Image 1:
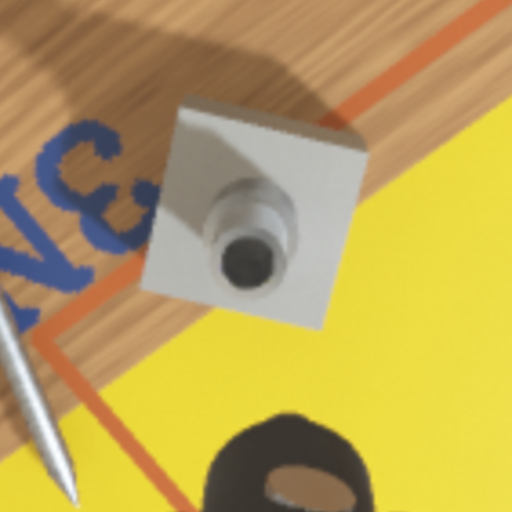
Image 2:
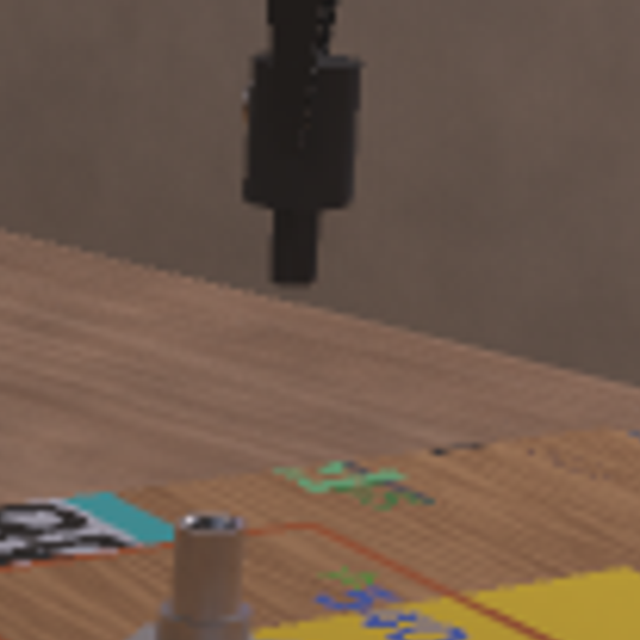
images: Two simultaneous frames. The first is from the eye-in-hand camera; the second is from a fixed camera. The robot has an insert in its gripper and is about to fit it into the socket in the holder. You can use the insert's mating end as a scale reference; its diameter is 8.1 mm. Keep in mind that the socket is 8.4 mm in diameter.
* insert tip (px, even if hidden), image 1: (288, 440)
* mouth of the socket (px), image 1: (247, 263)
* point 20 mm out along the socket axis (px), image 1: (243, 304)
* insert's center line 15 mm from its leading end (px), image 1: (287, 497)
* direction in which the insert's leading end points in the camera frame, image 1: [0.00, -0.30, 0.96]
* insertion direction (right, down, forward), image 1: [0.00, -0.30, 0.95]
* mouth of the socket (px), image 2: (211, 523)
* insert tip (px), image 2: (292, 281)
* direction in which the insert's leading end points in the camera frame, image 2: [-0.08, 1.00, 0.06]
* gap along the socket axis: 42.1 mm
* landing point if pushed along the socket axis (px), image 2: (275, 516)
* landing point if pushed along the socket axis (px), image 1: (288, 326)
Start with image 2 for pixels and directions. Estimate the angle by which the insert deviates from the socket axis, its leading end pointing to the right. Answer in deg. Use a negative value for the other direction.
0
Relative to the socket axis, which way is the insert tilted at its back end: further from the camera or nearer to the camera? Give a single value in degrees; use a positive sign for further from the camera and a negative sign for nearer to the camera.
0
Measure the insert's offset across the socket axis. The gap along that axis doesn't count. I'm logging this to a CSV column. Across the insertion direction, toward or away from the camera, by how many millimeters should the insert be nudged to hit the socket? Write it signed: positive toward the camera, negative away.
5.2
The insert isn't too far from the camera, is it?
Yes, it is.
